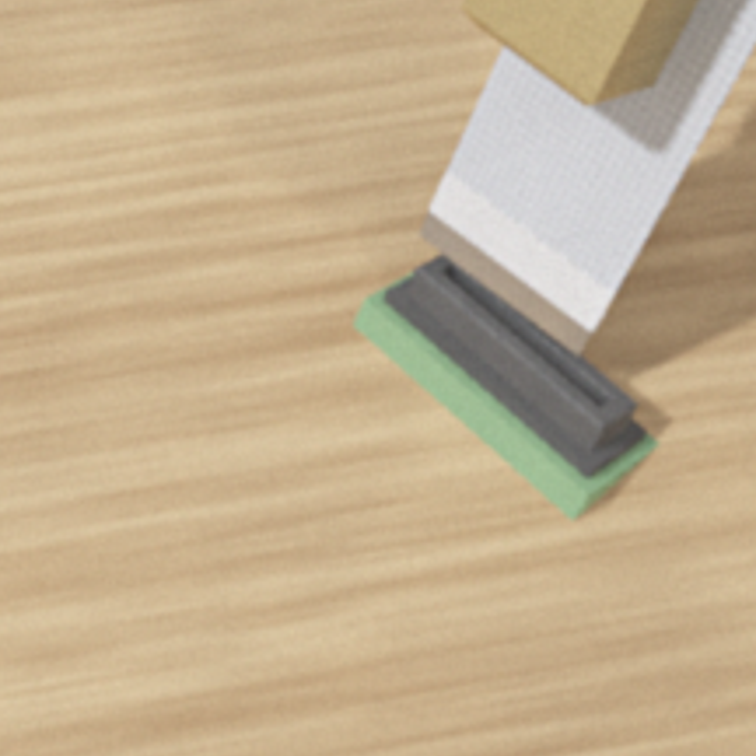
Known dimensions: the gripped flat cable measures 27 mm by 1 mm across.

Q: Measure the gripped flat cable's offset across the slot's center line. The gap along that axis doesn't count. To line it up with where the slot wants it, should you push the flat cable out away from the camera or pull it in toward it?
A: Pull in
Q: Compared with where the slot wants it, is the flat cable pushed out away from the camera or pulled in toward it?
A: Pushed out
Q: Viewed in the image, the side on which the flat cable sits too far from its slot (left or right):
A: Left
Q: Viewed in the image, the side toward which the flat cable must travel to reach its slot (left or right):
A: Right
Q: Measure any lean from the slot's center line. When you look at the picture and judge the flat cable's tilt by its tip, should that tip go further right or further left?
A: The tip should go further right.
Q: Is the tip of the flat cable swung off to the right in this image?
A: No.
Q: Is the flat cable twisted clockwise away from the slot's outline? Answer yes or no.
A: No
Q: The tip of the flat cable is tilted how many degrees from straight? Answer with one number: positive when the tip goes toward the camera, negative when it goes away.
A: +10.4°
